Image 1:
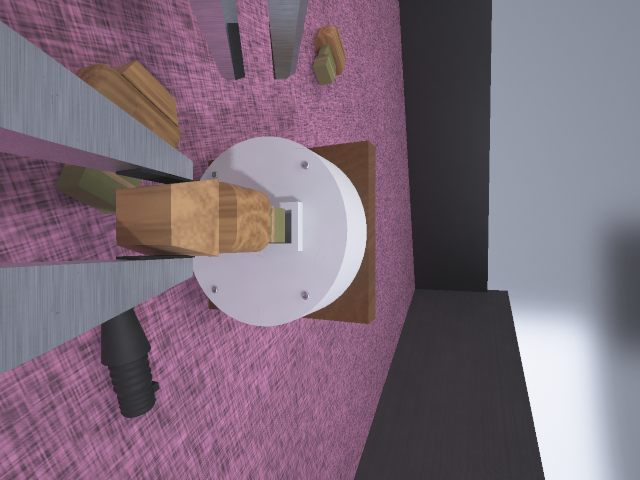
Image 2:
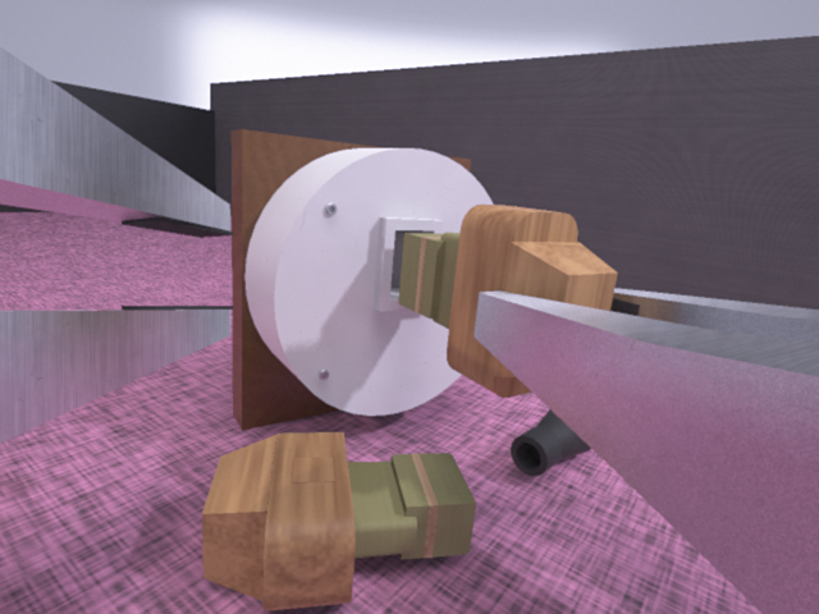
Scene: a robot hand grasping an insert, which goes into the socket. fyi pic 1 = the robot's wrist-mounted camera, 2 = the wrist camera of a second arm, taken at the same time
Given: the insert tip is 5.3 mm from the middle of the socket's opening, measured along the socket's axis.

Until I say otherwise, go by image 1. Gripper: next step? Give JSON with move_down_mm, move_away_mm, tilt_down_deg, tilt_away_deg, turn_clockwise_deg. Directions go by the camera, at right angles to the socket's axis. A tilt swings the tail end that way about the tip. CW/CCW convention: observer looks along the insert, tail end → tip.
{"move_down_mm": 0.1, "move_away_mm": 0.0, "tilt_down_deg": 0, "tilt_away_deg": 0, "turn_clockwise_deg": 0}
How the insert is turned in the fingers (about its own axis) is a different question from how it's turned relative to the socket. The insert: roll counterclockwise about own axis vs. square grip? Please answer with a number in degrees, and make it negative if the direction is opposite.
0
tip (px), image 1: (264, 226)
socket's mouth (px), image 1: (269, 227)
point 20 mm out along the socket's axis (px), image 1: (248, 225)
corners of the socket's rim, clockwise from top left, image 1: (249, 211), (291, 209), (291, 243), (249, 243)
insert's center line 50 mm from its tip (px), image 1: (195, 220)
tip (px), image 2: (419, 268)
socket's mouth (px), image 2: (412, 265)
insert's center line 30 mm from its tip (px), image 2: (471, 285)
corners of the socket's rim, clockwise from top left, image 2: (395, 229), (434, 230), (427, 297), (389, 300)
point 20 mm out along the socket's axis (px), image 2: (443, 275)
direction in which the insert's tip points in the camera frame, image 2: [-0.55, -0.26, 0.79]
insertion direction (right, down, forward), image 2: [-0.55, -0.26, 0.79]
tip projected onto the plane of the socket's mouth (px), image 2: (412, 265)
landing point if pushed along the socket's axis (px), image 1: (269, 226)
